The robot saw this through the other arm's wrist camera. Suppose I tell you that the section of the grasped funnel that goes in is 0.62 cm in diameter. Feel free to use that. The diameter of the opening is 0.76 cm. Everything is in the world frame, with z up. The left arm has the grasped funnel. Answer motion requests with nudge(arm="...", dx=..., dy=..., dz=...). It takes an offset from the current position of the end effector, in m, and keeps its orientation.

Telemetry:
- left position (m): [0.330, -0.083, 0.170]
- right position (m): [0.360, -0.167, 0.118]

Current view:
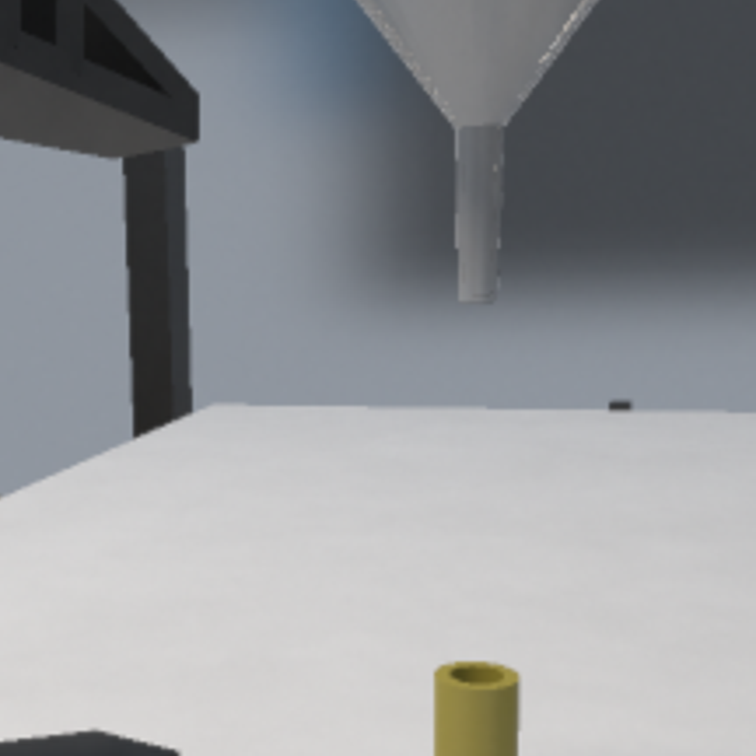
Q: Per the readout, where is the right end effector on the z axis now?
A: 0.118
